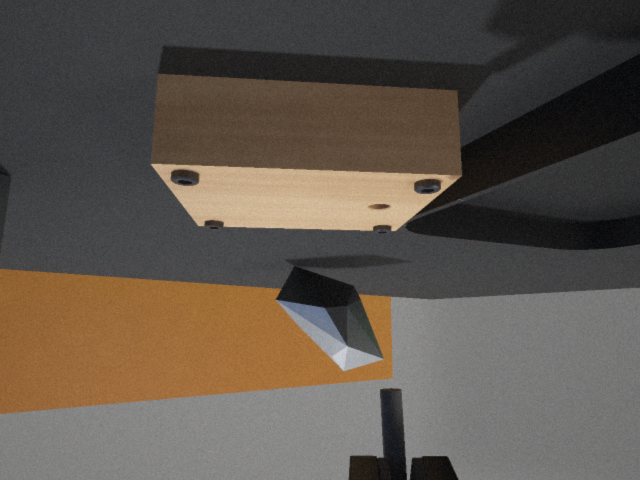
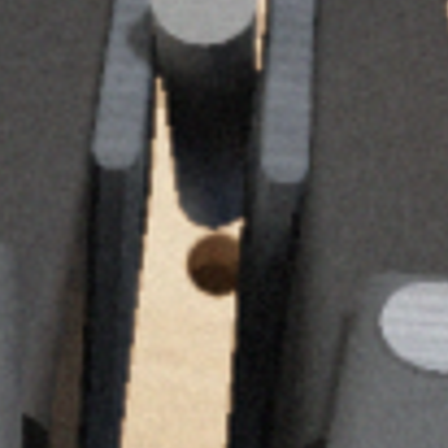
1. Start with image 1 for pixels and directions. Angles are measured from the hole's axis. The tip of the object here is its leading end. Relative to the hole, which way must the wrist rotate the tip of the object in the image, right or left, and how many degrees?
Right, 2 degrees
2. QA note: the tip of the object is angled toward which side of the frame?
Left
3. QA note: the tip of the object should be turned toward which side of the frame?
Right
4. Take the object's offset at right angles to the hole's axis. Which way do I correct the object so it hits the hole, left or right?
left
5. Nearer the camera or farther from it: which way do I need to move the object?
Farther from it.
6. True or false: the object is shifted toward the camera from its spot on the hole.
True
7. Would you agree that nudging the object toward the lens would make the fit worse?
Yes
